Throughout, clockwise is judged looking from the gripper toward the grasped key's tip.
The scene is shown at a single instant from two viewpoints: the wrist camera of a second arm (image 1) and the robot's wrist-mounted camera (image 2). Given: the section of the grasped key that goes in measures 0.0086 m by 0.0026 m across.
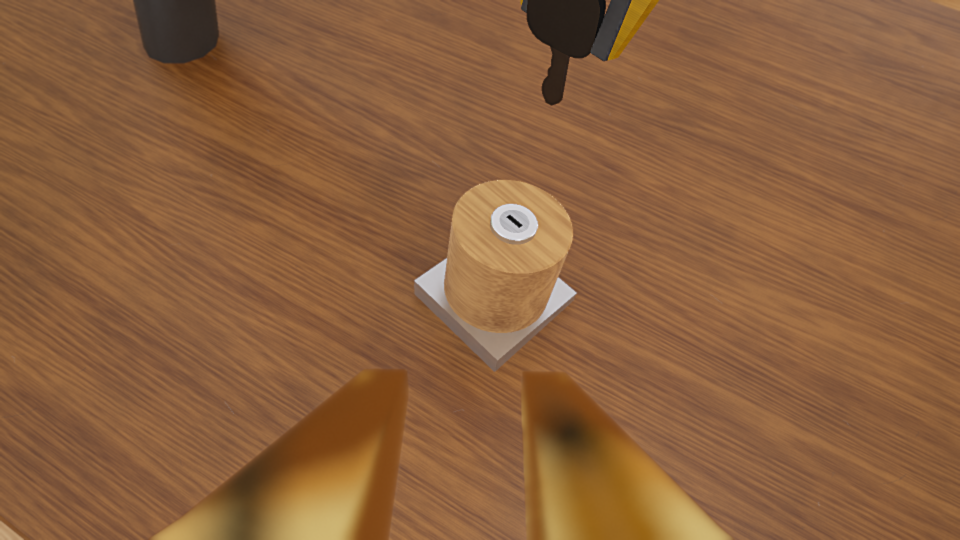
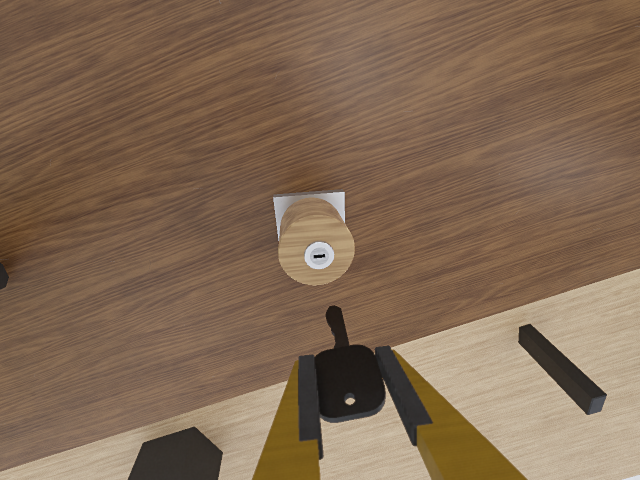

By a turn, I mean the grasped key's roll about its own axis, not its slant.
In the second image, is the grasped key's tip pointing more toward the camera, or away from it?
Away
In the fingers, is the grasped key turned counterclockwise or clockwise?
Counterclockwise
